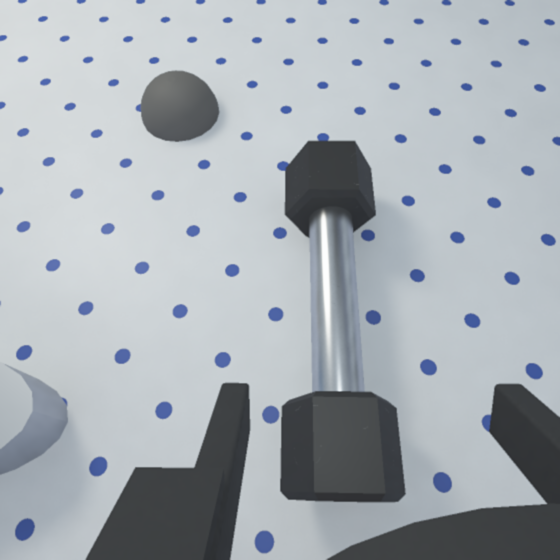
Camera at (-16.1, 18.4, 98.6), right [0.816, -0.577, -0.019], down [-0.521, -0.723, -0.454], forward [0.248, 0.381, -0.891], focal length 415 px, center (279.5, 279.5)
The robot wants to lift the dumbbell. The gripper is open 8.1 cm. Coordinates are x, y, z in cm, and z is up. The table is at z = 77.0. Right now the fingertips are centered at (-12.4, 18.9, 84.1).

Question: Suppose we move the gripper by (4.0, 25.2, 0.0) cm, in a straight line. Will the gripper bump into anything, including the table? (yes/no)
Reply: no

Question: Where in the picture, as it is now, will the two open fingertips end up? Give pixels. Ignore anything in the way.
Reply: (73, 12) and (208, 10)

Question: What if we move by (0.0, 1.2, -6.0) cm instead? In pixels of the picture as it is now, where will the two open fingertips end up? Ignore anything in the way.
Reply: (246, 408) and (415, 408)

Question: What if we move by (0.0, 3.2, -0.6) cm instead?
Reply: (205, 340) and (418, 340)

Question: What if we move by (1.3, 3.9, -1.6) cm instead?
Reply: (227, 316) and (422, 316)
